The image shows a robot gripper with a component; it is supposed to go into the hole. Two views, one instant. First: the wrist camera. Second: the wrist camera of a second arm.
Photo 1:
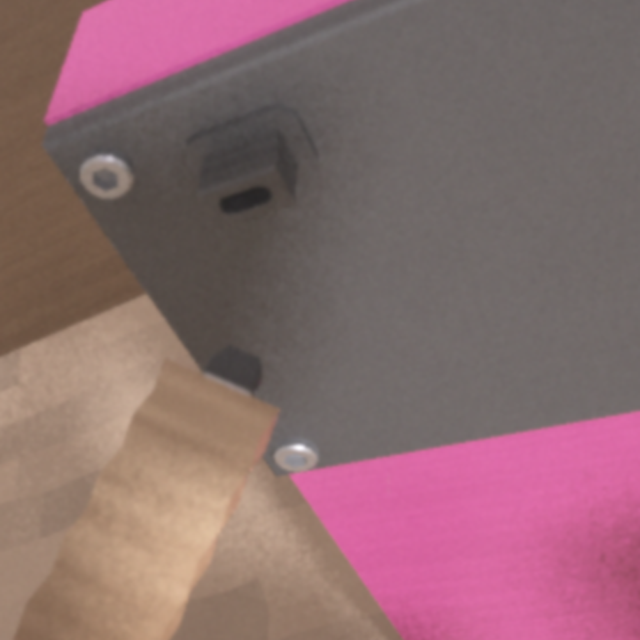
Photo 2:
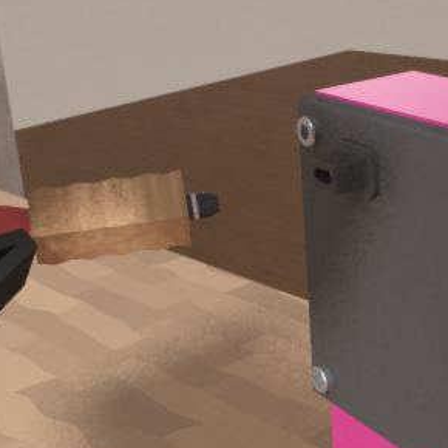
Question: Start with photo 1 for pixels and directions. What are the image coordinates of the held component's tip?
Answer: (243, 354)
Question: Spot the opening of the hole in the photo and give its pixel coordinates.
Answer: (245, 200)
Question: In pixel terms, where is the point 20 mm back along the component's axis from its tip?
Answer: (137, 555)
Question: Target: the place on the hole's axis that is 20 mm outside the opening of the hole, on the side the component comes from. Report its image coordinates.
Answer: (225, 347)
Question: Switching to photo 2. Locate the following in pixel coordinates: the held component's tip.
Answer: (218, 203)
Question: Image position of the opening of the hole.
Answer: (322, 176)
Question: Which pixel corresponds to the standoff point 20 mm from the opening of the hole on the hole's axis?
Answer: (221, 200)
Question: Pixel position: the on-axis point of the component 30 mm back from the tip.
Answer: (37, 227)
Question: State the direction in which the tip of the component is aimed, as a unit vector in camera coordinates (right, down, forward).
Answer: [0.99, -0.14, 0.06]
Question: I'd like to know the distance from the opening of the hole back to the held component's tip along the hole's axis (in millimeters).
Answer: 21.7 mm
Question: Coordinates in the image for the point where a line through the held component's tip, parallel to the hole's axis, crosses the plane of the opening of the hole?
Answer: (328, 176)
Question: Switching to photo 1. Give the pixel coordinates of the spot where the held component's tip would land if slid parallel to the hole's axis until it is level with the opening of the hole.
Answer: (262, 192)
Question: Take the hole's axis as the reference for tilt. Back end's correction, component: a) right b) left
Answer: a
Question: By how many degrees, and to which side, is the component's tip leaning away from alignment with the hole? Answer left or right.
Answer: 18 degrees, right
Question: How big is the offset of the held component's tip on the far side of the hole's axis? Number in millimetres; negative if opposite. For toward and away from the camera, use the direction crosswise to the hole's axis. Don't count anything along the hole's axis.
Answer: -1.2
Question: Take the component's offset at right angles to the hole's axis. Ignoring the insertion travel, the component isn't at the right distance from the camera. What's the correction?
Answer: Move it farther from the camera.
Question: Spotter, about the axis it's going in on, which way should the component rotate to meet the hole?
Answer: Counterclockwise
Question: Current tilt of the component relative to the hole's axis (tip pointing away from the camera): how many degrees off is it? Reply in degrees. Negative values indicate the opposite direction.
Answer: -12
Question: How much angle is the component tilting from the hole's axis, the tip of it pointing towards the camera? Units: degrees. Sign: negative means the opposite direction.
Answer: 12
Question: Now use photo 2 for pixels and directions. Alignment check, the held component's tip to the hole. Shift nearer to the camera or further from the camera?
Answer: Further
